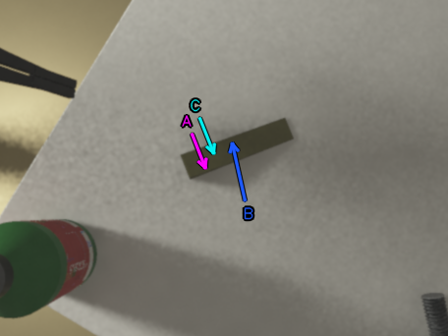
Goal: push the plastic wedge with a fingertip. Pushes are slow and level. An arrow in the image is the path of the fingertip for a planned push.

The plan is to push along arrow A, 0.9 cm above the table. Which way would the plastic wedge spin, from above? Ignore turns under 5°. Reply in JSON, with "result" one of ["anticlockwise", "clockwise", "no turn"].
{"result": "anticlockwise"}
